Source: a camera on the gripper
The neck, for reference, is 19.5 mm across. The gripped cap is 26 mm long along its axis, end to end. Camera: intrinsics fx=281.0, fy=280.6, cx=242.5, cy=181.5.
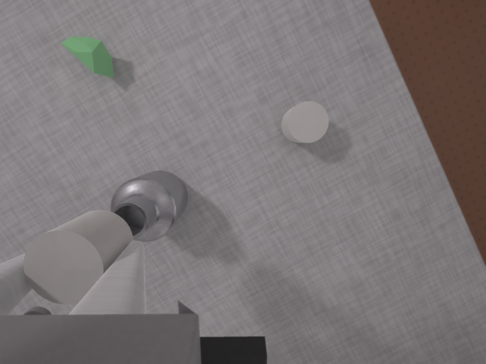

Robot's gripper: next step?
It's lined up and straight, so slide it straight on.

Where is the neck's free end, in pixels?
(128, 221)

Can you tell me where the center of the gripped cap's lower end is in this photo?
(102, 239)

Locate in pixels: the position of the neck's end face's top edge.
(127, 202)

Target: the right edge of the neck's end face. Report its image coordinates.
(147, 221)

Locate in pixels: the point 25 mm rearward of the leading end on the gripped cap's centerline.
(65, 267)

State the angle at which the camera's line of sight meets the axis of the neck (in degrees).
26 degrees

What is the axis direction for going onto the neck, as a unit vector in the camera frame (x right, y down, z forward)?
[-0.02, -0.14, 0.99]

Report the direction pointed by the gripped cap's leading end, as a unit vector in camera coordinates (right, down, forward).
[-0.02, -0.15, 0.99]

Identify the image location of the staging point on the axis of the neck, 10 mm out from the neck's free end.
(120, 227)

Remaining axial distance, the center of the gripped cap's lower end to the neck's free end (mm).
27.7 mm

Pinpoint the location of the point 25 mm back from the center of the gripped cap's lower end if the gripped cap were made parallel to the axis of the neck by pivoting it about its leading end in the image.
(65, 266)

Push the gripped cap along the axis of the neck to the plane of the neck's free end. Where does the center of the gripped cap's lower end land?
(128, 220)

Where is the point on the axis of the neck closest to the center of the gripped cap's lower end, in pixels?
(102, 240)
